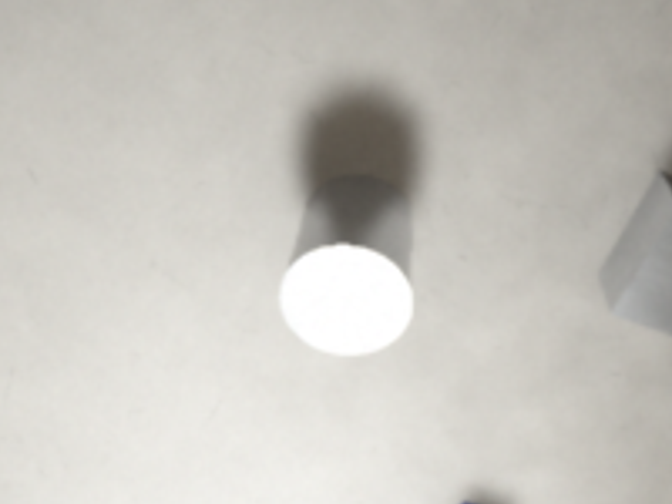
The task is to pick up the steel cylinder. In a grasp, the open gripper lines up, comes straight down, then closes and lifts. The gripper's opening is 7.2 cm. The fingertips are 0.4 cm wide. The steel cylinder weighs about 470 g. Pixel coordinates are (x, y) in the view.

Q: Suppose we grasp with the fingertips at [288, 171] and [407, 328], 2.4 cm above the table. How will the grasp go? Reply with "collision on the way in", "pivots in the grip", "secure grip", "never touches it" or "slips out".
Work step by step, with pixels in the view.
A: Way in: clear.
The fingers overlap it by 2.5 cm from their tips.
Width at the pads: 3.9 cm
Once gripped, the pads press on it head-on.
Weight: about 470 g
Center of mass: [352, 259], 0.1 cm horizontally from the middle of where it's gripped
The pads can hold that.
Answer: secure grip
